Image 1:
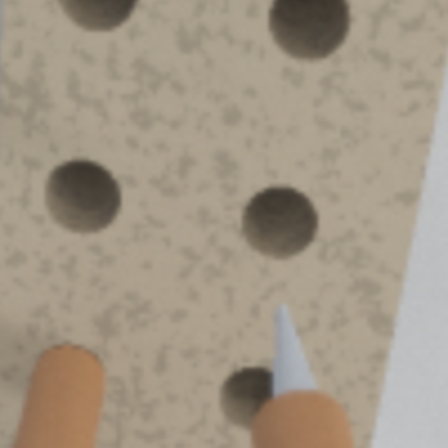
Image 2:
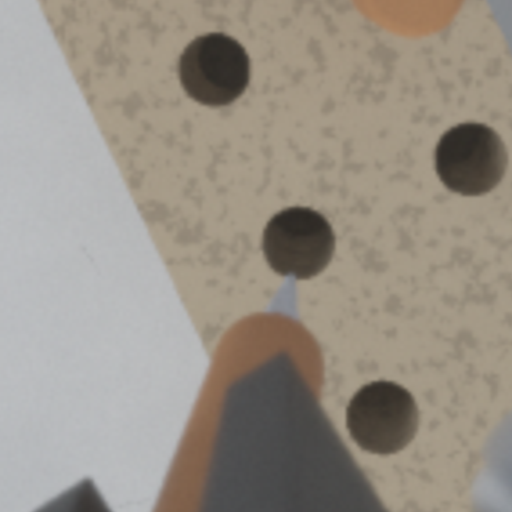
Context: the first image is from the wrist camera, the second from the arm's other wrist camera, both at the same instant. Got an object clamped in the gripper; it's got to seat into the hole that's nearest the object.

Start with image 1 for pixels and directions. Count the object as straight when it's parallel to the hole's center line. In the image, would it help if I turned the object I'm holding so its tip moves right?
Yes
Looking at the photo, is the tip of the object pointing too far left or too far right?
It's pointing too far left.
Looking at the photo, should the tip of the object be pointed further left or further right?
It should be pointed further right.
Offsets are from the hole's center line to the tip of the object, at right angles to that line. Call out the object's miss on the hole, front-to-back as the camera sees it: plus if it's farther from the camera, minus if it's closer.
+1.2 mm
